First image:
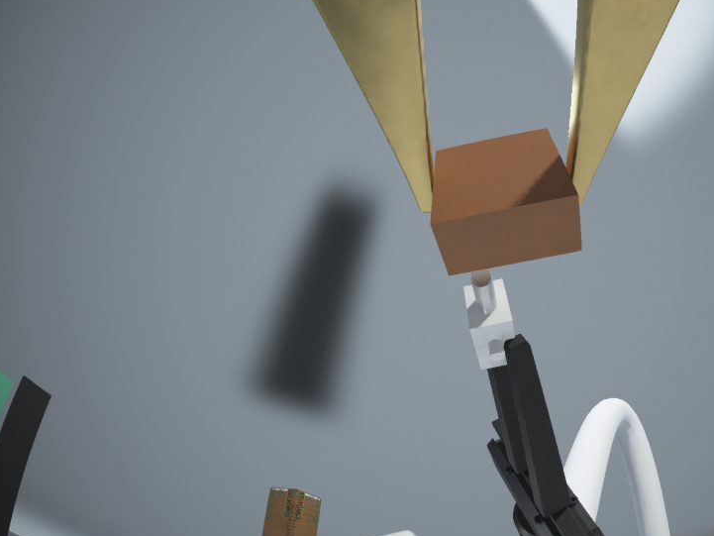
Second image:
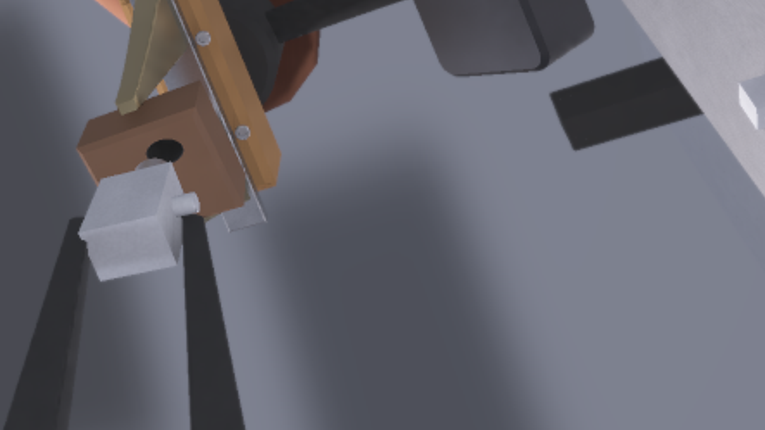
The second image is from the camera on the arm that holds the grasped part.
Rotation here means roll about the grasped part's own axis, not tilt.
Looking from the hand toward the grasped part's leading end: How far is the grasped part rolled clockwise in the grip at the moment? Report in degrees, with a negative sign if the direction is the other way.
-18

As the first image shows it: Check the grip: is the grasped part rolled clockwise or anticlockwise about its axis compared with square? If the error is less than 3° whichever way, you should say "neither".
Clockwise

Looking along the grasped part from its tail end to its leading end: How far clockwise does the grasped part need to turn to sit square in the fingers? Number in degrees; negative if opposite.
18

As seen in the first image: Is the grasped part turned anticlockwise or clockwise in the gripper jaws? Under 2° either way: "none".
Clockwise
